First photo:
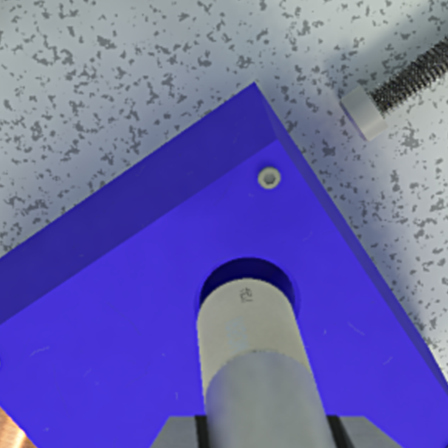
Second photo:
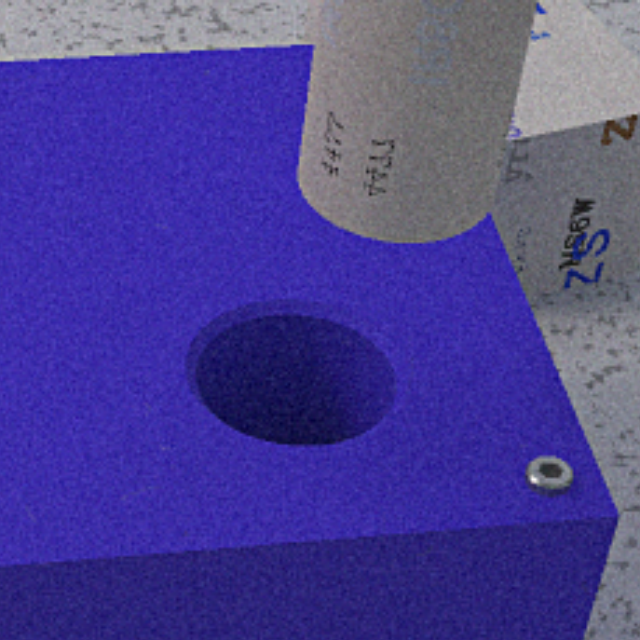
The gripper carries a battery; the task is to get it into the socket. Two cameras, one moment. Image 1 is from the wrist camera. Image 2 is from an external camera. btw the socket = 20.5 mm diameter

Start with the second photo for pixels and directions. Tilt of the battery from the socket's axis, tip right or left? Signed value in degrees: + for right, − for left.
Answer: -1
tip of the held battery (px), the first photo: [245, 323]
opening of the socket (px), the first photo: [247, 303]
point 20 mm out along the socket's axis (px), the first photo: [255, 346]
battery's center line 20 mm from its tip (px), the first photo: [255, 371]
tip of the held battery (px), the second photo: [395, 184]
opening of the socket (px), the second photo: [296, 370]
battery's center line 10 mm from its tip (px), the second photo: [411, 91]
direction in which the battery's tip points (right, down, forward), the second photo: [-0.03, 0.65, 0.76]
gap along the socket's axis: 23 mm
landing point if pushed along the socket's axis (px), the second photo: [365, 376]
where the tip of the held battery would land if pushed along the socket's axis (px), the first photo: [237, 275]
